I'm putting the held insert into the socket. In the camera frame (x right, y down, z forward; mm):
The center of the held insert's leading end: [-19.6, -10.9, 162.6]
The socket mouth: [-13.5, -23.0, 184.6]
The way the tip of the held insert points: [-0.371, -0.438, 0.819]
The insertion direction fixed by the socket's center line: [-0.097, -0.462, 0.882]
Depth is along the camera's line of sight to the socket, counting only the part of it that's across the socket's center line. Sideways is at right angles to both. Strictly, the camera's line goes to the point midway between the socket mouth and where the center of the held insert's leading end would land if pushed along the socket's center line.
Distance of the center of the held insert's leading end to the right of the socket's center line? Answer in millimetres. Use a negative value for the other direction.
-8.5
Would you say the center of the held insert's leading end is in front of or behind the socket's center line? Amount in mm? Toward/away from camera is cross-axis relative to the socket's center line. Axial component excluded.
Behind, 0.7 mm
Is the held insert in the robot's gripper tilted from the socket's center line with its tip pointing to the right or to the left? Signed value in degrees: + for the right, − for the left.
-16
